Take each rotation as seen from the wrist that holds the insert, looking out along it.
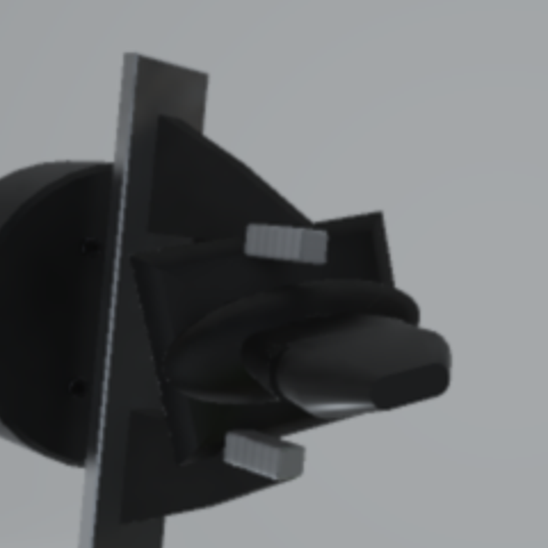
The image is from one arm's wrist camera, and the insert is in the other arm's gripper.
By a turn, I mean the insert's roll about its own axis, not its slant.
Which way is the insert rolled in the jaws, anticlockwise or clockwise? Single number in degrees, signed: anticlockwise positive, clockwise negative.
-17

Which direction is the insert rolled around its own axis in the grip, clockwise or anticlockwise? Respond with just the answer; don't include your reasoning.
clockwise
